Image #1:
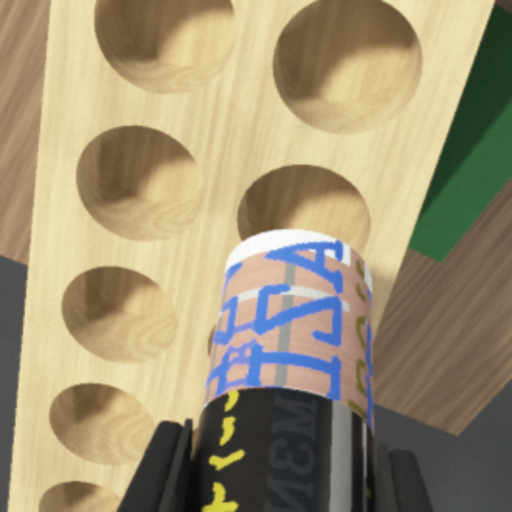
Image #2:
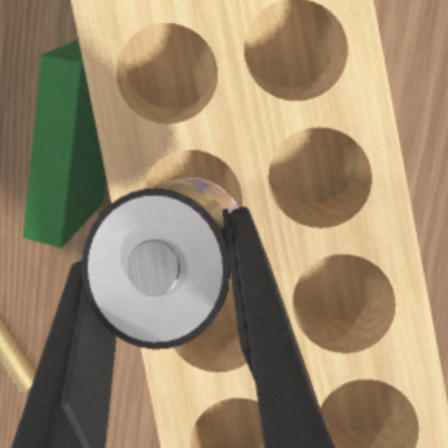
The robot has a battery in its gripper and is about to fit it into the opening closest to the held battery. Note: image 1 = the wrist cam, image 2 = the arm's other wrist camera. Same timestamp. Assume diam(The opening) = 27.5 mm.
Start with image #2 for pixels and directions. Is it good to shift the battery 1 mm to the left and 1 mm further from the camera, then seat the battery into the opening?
No. That move goes the wrong way. Swing the battery's back end 7 degrees to the right and 16 degrees further from the camera, pivoting on its tip. Move the battery 1 mm to the left and 1 mm nearer to the camera. Then push it straight in.
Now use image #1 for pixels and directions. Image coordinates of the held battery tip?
[297, 276]
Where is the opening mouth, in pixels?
[302, 224]
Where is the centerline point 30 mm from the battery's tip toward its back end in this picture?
[284, 437]
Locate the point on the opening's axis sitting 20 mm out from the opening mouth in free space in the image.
[299, 280]
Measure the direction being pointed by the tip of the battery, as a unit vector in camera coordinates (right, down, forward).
[0.15, -0.65, 0.74]
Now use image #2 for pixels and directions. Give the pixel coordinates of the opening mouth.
[191, 199]
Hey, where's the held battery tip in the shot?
[191, 233]
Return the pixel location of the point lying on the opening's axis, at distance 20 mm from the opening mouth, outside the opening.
[188, 229]
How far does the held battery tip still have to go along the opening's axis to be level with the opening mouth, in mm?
20 mm
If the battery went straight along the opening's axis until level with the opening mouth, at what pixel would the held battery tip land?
[194, 202]
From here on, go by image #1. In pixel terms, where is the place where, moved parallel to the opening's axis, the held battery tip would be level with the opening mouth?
[301, 219]
